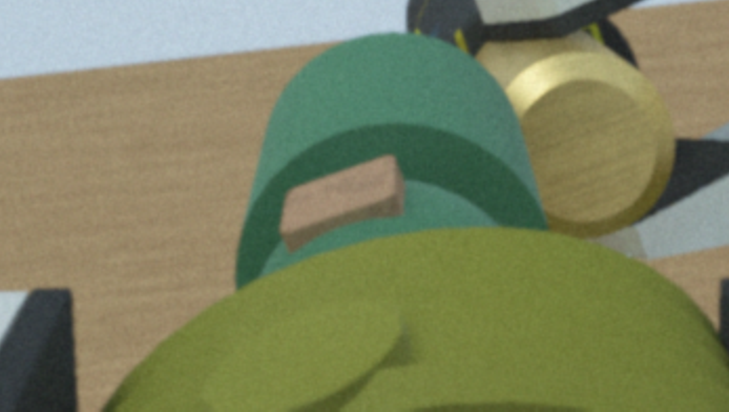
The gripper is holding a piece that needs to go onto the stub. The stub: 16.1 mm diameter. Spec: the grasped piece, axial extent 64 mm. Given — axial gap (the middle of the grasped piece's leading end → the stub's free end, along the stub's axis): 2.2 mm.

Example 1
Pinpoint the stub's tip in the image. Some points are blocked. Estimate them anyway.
[584, 150]

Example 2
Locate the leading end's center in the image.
[393, 158]

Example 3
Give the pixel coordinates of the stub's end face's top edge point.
[585, 79]

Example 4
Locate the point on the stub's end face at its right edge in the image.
[656, 150]

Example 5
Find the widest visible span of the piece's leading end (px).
261 px

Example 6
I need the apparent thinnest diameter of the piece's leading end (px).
249 px

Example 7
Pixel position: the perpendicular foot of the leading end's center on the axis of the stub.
[588, 155]

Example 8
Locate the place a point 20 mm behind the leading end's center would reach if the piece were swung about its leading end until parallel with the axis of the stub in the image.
[402, 214]

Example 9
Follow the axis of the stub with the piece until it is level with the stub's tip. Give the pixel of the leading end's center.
[392, 152]

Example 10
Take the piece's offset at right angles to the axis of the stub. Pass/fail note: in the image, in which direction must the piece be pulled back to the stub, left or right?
Right

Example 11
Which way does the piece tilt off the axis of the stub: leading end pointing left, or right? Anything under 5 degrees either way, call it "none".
none

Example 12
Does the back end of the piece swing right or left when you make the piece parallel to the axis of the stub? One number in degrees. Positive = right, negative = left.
+2

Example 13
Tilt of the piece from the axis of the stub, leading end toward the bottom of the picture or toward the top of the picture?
Up

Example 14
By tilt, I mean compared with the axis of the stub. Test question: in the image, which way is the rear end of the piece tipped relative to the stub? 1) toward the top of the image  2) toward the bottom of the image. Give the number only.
2
